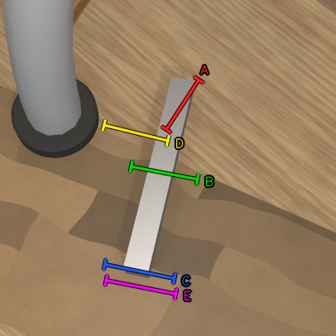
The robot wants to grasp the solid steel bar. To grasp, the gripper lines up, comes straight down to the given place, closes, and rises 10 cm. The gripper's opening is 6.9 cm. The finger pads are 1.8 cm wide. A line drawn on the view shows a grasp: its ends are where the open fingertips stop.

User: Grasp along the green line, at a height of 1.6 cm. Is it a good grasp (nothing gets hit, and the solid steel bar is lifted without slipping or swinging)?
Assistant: Yes
